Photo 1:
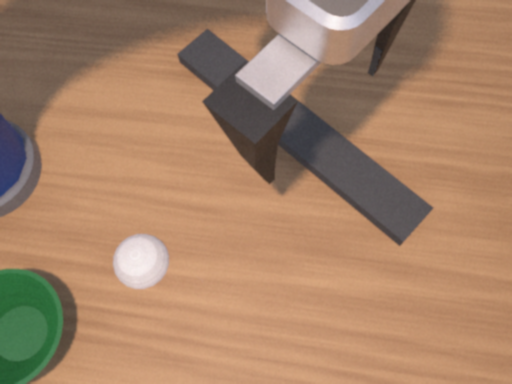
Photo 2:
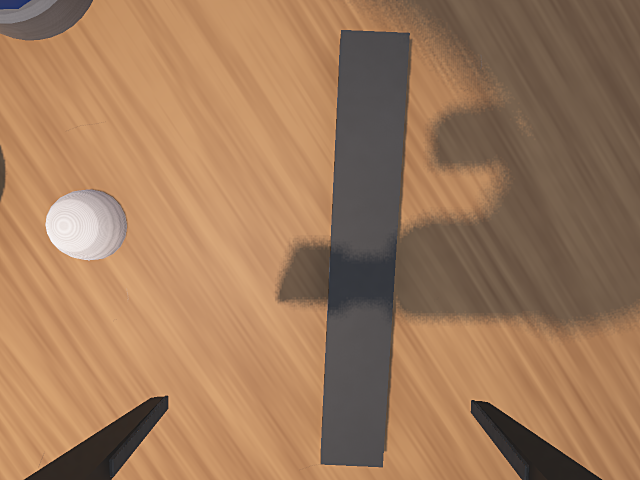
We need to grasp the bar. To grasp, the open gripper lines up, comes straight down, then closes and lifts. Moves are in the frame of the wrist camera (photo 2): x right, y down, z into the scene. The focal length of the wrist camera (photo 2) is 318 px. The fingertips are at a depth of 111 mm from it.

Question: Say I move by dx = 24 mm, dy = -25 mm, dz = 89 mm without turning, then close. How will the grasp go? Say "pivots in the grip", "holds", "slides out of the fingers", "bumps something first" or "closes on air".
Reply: holds

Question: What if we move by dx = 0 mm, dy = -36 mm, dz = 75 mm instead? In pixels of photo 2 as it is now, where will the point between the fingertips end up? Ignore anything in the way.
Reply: [319, 276]

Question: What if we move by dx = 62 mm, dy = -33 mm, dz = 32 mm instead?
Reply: [456, 292]
